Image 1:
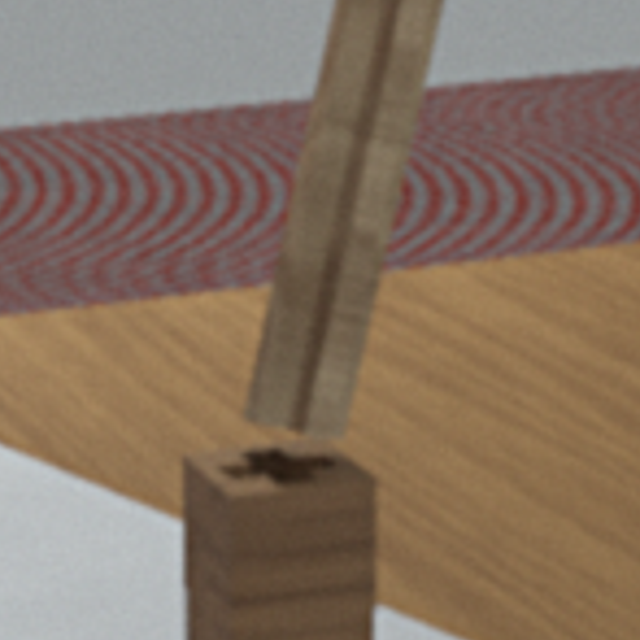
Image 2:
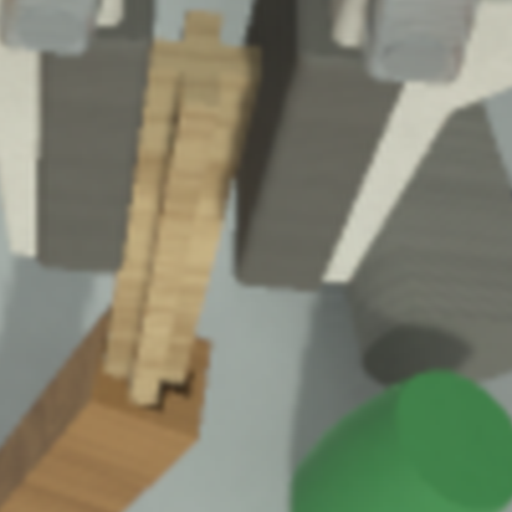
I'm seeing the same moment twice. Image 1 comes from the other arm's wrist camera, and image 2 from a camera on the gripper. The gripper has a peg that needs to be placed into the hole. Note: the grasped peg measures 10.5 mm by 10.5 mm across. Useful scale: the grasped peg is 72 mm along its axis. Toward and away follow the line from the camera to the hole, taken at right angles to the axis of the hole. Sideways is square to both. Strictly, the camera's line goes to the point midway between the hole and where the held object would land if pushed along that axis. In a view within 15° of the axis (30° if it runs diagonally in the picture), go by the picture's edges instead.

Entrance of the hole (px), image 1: (278, 466)
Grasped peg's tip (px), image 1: (293, 429)
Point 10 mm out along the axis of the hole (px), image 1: (278, 371)
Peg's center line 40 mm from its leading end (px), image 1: (382, 32)
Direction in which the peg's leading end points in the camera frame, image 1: [-0.21, 0.94, 0.25]
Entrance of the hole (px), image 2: (153, 370)
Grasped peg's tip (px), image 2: (144, 366)
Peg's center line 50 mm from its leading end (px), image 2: (179, 179)
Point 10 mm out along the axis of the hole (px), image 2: (182, 337)
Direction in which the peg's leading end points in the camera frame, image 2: [-0.01, 0.55, 0.84]
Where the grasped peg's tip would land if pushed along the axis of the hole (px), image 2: (135, 376)
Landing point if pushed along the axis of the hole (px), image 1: (293, 458)
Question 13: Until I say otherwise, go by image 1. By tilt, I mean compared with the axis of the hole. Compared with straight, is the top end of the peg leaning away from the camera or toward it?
Away
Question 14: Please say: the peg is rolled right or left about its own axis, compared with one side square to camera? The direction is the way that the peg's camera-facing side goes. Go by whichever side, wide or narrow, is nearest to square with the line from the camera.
Right
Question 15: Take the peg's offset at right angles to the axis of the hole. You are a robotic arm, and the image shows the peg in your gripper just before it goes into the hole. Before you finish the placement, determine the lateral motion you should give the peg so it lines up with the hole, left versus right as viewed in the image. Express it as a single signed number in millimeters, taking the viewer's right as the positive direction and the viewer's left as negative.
-1.5 mm
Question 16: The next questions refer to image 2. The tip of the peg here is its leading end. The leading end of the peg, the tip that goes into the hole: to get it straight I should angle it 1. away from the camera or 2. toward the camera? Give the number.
2
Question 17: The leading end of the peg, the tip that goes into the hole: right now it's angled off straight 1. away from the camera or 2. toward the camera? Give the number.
1
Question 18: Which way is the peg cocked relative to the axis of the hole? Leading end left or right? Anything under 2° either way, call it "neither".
Right
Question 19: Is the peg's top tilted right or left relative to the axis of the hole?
Left
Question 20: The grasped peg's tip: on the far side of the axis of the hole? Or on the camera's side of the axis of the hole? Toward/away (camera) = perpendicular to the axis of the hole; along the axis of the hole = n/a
Camera's side
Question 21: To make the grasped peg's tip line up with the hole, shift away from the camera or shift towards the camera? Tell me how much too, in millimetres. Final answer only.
Away, 2.7 mm
